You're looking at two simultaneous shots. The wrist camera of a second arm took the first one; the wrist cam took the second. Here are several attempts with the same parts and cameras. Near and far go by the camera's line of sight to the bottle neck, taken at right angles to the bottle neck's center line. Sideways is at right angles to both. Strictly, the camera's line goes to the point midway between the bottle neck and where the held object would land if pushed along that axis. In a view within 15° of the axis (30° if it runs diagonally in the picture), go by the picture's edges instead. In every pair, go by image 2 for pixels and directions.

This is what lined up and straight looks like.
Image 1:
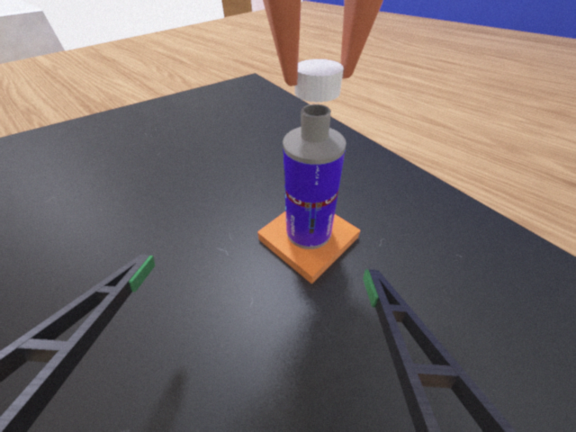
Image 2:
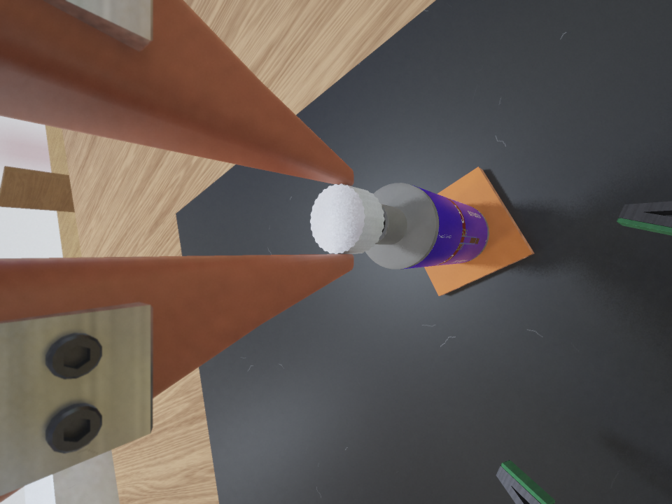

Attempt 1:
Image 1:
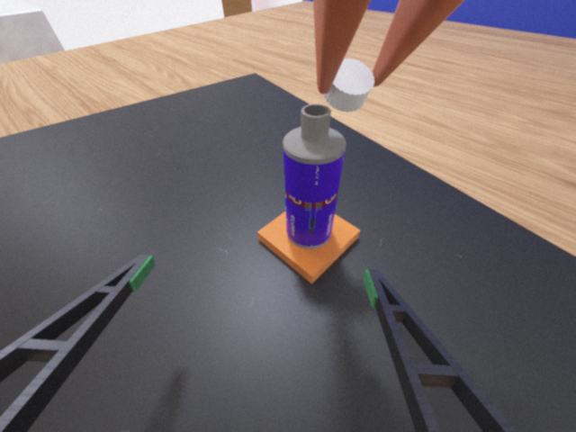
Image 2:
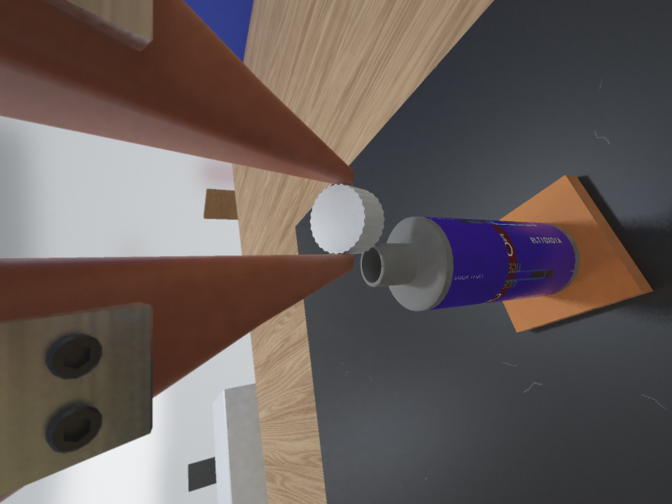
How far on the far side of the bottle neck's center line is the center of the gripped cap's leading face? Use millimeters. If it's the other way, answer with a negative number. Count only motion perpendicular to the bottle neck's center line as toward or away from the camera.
0.7

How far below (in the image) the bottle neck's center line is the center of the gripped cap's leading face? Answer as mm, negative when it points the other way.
-15.7

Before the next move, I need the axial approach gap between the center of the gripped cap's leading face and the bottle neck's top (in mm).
5.8 mm

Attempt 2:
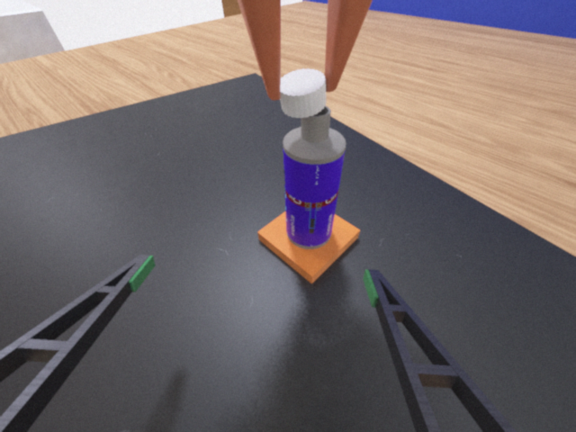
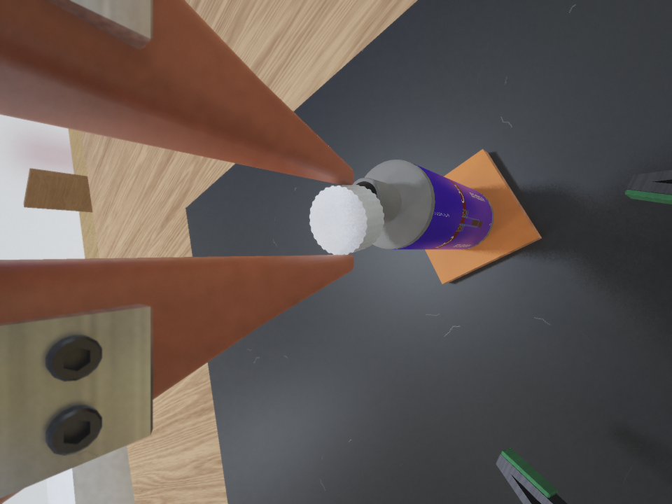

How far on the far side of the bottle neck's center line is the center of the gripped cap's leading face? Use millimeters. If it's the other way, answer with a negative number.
-1.7

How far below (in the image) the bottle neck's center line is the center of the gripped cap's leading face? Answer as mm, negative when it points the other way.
7.0

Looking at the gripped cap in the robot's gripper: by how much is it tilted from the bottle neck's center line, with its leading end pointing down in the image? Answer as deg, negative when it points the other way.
-9

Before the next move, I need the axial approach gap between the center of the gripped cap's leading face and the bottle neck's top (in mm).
4.5 mm

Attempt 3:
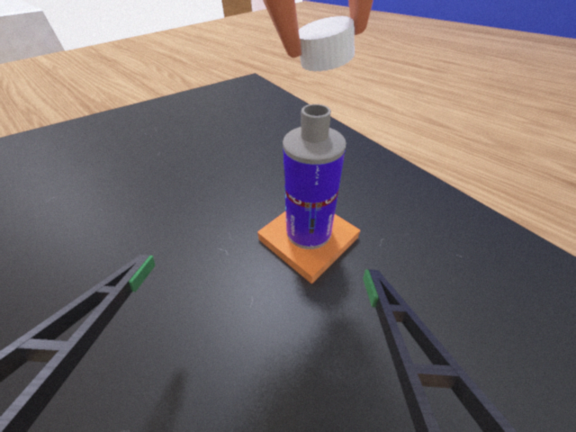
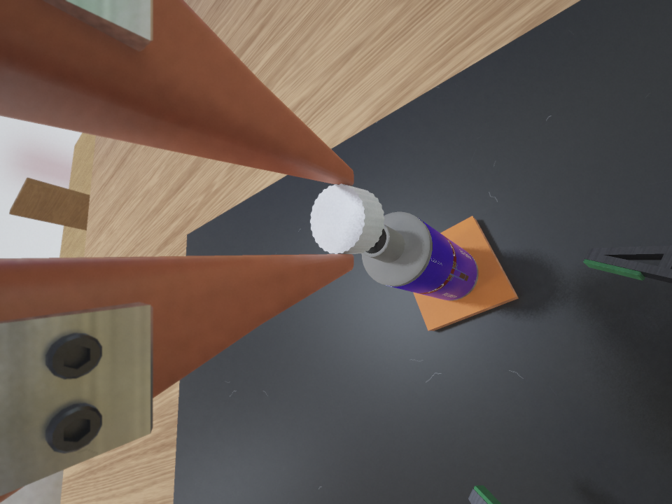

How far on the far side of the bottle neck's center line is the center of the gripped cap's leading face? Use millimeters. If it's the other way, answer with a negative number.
-8.7

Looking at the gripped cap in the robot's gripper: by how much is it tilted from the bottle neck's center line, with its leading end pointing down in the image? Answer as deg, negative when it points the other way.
-11

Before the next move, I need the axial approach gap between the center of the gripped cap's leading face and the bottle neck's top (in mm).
26.9 mm
